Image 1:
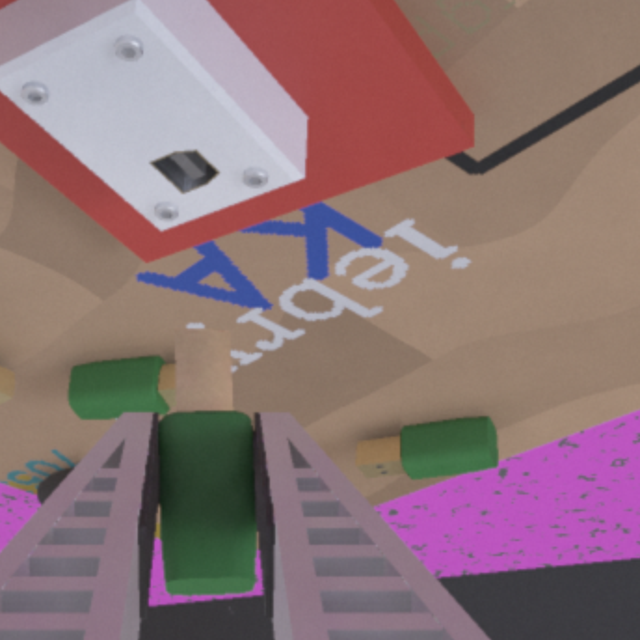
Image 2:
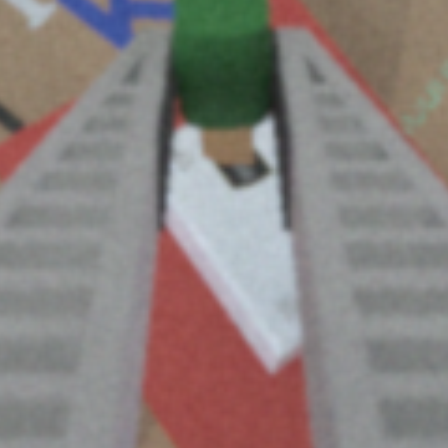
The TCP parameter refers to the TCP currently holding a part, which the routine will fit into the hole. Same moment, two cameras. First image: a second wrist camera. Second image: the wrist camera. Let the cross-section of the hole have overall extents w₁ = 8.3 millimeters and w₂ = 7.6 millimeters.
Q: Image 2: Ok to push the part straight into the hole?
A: No. Swing the part's back end 7° right and 7° towards the camera, pivoting on its leading end. Roll it 35° counterclockwise, as seen from its back end. Move the part 2.9 mm right and 11.5 mm away from the camera. Then slide it straight in.
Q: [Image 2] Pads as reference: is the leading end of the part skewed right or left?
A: right
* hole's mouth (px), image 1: x=187, y=169
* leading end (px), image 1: x=202, y=339
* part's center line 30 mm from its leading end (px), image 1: x=209, y=559
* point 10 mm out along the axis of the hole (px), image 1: x=182, y=222
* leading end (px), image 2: x=227, y=140
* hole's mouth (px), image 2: x=241, y=164
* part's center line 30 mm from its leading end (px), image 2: x=221, y=16
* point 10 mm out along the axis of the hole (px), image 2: x=246, y=142
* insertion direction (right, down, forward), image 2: [-0.07, 0.43, 0.90]
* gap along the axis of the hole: 36.6 mm
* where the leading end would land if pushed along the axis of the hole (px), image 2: x=211, y=222
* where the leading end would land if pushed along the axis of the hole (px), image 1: x=220, y=125
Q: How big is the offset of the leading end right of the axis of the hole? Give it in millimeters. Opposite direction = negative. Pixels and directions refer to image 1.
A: 4.4
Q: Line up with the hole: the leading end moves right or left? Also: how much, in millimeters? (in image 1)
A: left, 4.4 mm
